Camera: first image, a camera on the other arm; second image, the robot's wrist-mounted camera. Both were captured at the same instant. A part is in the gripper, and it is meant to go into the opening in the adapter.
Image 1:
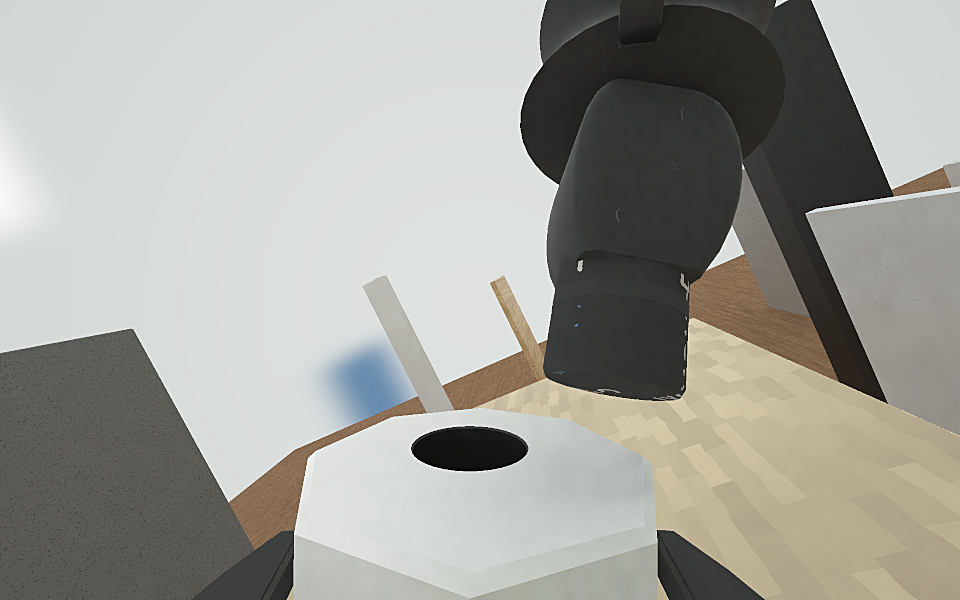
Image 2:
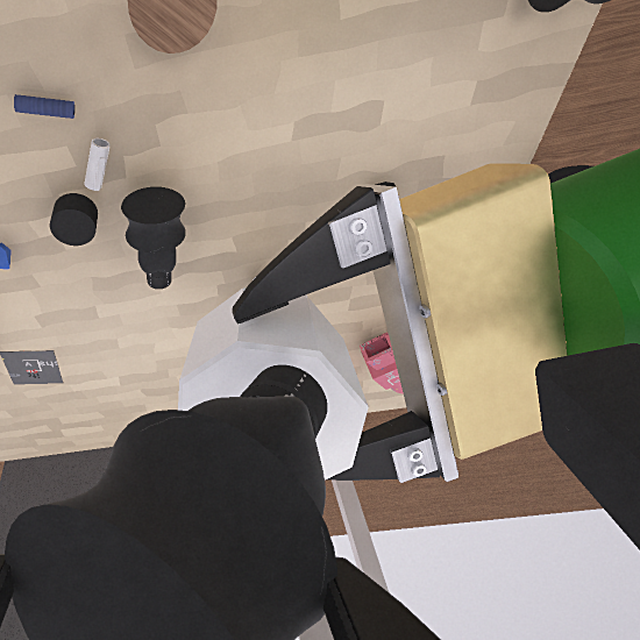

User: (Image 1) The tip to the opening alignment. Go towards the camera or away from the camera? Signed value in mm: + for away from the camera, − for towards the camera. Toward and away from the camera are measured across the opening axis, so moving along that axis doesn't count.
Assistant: 15
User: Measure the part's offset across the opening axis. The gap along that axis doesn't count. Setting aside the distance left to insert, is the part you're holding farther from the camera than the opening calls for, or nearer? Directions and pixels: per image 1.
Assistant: Nearer
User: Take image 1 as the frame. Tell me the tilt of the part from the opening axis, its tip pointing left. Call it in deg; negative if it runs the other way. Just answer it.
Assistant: 9
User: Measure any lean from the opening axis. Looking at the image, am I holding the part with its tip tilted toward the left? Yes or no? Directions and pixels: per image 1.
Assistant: Yes
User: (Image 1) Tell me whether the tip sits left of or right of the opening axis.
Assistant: Right
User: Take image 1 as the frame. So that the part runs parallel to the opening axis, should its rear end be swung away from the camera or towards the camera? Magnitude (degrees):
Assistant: 19° towards
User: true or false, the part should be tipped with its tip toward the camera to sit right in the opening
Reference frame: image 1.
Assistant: false
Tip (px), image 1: (608, 386)
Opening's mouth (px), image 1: (469, 445)
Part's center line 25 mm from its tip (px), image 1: (622, 254)
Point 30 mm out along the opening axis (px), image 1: (470, 307)
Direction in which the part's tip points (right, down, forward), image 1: [-0.21, 0.93, -0.30]
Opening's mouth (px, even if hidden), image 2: (255, 432)
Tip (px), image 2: (289, 398)
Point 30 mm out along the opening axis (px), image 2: (254, 499)
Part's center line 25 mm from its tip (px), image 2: (259, 443)
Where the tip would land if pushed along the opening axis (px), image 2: (286, 367)
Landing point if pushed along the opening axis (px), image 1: (608, 487)
